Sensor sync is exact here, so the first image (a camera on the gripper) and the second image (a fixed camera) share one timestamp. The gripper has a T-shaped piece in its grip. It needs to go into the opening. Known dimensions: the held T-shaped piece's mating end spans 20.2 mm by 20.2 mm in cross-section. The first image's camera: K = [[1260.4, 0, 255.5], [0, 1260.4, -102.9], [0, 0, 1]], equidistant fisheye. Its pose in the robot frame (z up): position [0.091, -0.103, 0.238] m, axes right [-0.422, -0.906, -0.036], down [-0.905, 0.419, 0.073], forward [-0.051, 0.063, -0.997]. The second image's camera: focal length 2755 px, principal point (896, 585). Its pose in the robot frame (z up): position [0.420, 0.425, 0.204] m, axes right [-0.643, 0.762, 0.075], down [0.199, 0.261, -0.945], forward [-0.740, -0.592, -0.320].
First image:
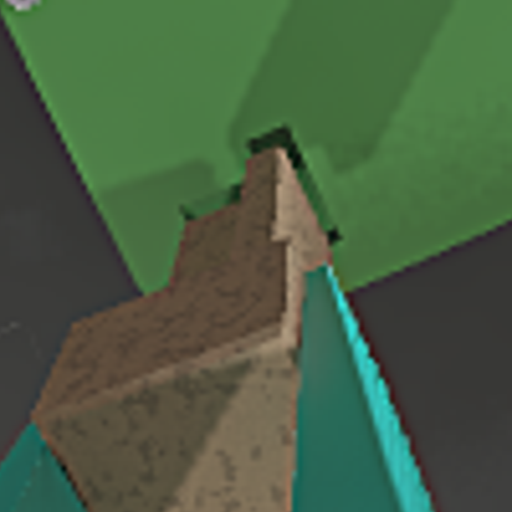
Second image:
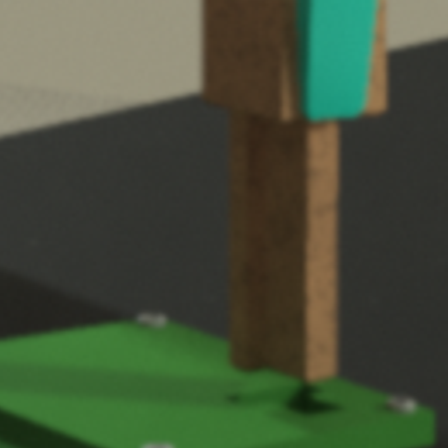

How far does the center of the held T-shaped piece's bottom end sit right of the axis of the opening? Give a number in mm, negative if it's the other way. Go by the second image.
0

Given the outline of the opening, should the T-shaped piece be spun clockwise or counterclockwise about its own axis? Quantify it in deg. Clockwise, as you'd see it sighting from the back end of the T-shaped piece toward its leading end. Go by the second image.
0.0 degrees
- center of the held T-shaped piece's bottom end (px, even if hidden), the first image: (250, 219)
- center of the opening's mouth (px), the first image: (253, 209)
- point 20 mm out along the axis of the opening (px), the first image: (249, 249)
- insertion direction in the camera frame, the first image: [0.04, -0.07, 1.00]
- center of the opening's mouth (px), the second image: (294, 401)
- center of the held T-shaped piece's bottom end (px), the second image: (292, 372)
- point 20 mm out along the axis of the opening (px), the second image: (295, 316)
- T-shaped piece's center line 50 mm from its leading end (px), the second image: (293, 155)
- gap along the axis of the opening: 7 mm
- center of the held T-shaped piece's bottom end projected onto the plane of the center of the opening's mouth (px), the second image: (292, 401)
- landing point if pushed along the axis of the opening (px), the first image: (252, 206)

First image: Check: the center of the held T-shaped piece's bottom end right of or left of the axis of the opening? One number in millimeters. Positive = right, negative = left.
0
